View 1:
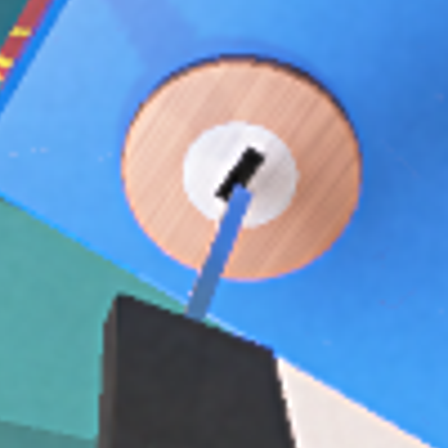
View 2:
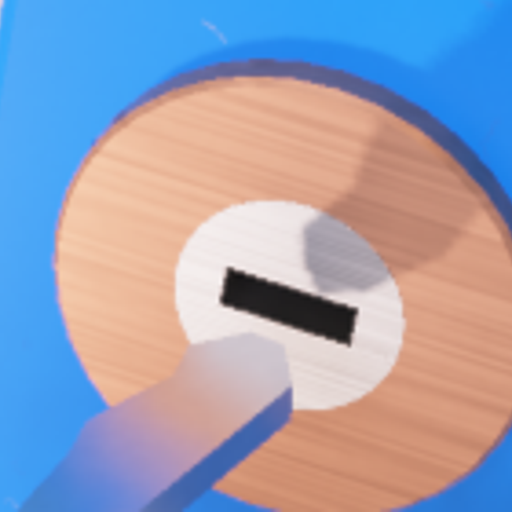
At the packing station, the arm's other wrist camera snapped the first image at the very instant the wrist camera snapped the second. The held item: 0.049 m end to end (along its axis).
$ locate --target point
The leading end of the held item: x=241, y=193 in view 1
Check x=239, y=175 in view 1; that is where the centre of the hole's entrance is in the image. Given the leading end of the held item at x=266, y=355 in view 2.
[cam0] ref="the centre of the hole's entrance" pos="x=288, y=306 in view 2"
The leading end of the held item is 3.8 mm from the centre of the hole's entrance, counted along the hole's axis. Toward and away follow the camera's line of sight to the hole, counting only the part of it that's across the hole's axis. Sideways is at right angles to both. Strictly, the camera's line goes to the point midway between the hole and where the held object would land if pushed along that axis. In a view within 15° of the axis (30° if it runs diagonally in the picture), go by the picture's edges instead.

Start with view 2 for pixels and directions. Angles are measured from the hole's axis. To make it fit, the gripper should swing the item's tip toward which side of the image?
Left
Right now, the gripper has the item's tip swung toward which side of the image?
Right
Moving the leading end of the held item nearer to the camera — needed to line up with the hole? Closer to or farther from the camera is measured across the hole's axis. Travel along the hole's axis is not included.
Yes
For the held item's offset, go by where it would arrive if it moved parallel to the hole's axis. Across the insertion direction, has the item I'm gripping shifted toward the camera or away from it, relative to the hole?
It has shifted away from the camera.
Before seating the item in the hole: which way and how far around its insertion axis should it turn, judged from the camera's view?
clockwise 10.0°
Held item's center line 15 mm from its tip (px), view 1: x=206, y=281
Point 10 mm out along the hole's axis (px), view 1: x=231, y=215
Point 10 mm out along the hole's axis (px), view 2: x=233, y=411
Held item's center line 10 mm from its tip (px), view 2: x=158, y=441
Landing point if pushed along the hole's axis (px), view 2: x=287, y=316
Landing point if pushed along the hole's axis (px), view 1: x=245, y=178
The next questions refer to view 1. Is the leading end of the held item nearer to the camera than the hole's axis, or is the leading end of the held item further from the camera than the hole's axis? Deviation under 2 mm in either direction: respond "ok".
ok
